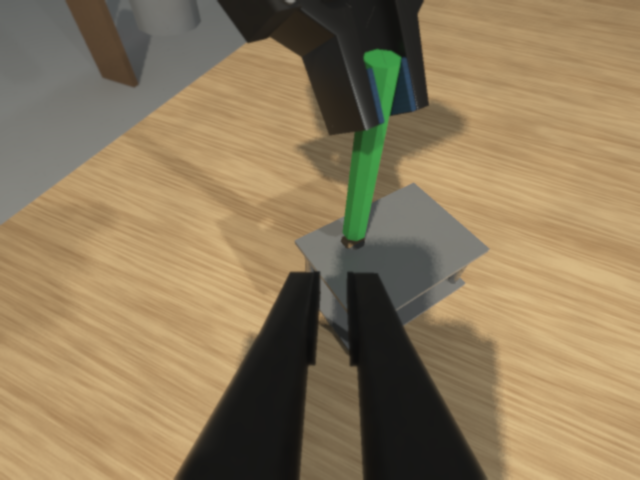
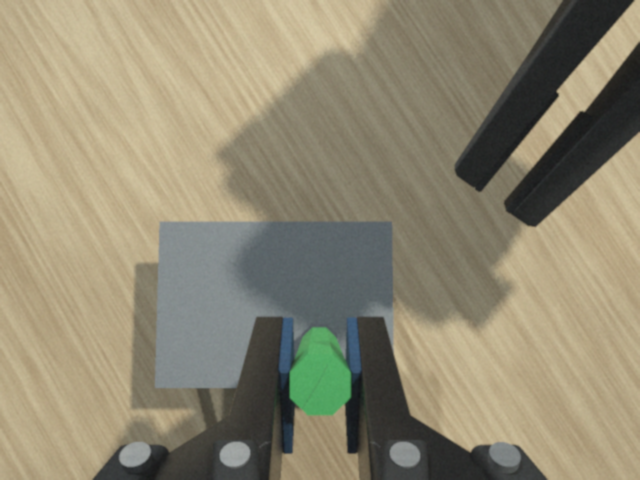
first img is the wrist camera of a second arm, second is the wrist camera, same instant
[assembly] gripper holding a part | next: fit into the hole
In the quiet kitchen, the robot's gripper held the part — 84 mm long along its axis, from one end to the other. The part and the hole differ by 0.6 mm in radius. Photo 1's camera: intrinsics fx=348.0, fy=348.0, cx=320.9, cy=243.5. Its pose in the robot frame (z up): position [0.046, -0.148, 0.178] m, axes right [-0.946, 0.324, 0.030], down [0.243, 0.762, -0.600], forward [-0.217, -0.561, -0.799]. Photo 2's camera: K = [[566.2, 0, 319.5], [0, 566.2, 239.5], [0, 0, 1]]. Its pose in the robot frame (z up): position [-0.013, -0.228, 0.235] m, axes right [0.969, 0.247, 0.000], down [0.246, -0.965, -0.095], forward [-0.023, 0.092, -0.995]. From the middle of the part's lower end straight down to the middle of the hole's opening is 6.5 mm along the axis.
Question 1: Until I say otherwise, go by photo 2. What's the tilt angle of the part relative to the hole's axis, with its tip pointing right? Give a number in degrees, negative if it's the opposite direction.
0
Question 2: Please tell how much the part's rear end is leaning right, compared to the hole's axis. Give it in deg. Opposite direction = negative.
0
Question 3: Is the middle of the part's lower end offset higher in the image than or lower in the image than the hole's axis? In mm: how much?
0 mm
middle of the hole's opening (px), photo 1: [353, 239]
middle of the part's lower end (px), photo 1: [354, 231]
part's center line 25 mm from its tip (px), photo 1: [359, 196]
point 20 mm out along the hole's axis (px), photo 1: [357, 213]
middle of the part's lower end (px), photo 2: [319, 344]
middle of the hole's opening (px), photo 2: [319, 342]
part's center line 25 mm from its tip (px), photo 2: [319, 352]
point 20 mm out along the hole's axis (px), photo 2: [319, 347]
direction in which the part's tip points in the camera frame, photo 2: [0.00, 0.09, 1.00]
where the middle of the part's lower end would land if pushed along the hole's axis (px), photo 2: [319, 342]
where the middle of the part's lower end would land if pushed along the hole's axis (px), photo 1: [352, 239]
